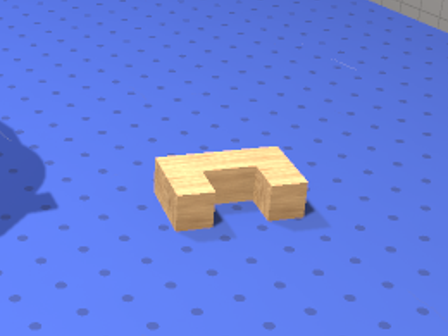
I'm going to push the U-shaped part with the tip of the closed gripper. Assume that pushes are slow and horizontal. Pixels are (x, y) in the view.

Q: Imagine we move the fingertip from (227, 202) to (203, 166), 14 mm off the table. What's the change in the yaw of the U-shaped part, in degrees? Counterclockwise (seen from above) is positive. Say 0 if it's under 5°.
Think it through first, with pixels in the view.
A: In the view, it goes mostly up.
The center of mass is at (226, 184). Projected to the push's height, it's at (227, 179).
The push's line passes left of the center of mass.
Pushing up, left of the center of mass, turns it clockwise.
Answer: -20
